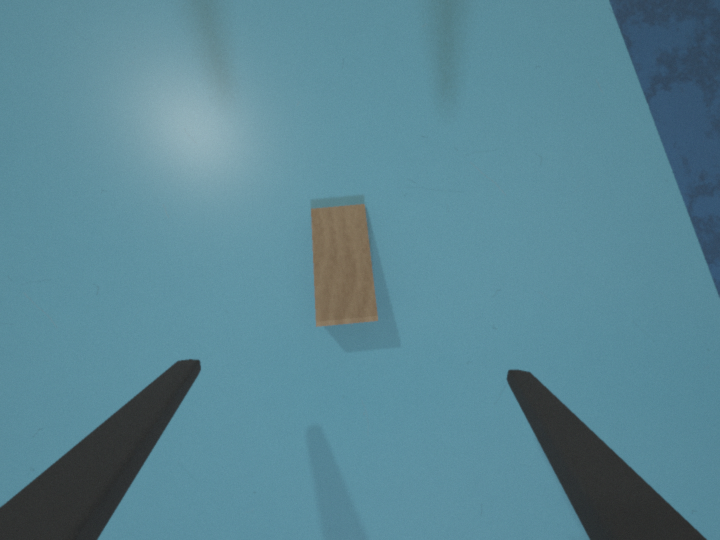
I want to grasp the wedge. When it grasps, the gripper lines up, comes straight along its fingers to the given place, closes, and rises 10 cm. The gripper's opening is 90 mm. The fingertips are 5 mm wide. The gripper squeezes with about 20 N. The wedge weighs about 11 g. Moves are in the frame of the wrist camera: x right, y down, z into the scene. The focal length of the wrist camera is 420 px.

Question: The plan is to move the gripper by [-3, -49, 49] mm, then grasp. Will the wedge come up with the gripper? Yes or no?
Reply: No

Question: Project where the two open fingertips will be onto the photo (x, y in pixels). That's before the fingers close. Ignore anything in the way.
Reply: [238, 218] and [457, 225]

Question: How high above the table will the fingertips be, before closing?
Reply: 22 mm

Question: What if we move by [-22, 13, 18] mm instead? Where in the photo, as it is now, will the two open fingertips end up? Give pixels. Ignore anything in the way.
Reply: [155, 391] and [423, 399]

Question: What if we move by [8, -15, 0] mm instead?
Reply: [226, 315] and [532, 325]

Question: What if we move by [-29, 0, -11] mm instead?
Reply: [78, 374] and [414, 385]

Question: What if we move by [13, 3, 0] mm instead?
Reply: [246, 376] and [552, 386]

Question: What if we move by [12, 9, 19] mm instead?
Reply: [257, 378] and [521, 387]

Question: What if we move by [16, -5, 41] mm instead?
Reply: [282, 327] and [511, 335]
